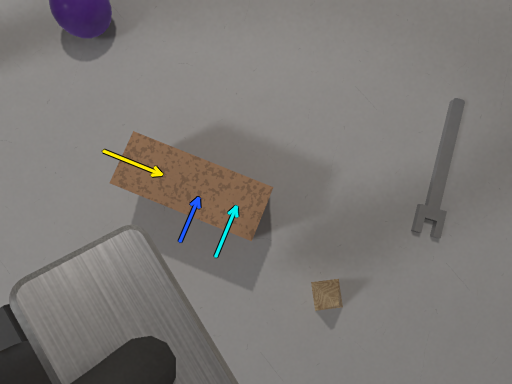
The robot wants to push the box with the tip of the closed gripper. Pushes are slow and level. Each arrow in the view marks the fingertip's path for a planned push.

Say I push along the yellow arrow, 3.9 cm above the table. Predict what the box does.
It slides along with almost no turn.
